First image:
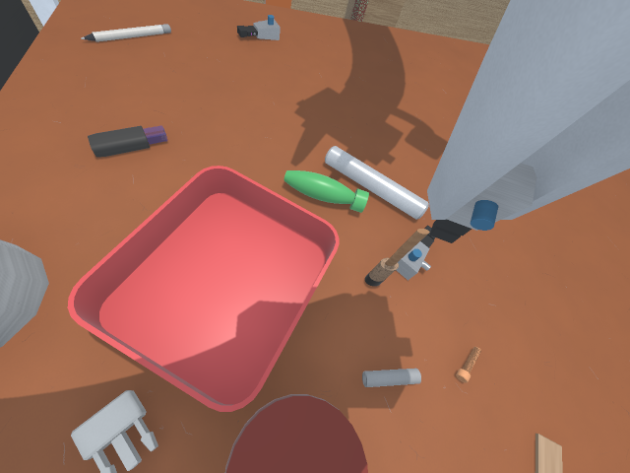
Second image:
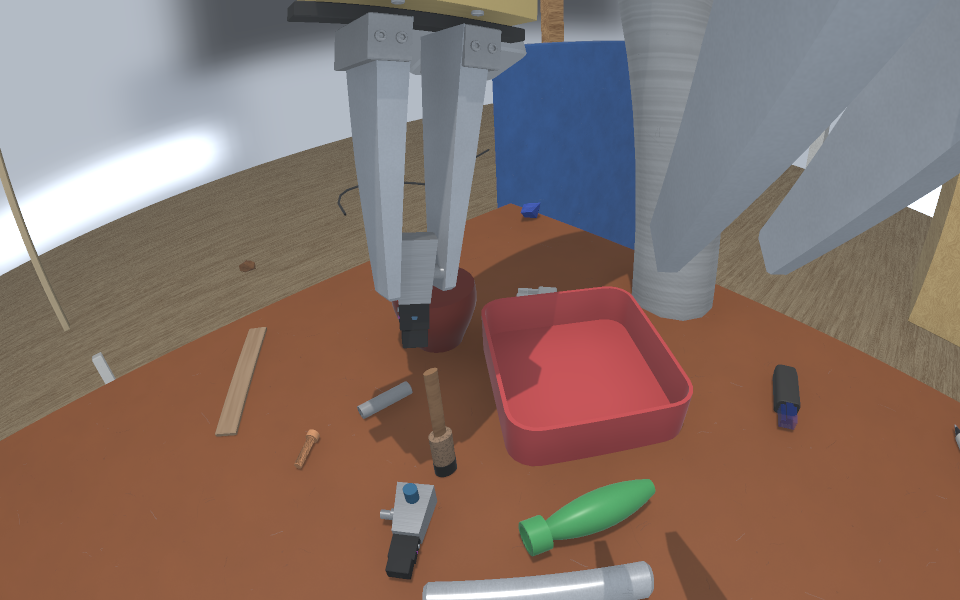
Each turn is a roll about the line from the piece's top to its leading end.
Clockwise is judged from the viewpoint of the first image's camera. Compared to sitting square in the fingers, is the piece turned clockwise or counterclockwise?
Clockwise

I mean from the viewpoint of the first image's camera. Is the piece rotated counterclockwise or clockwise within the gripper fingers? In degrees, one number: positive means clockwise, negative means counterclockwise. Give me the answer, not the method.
23.7

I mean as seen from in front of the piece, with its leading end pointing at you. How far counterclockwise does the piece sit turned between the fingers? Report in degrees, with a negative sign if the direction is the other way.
23.7

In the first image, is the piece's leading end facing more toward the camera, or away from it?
Away

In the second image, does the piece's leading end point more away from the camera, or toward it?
Away
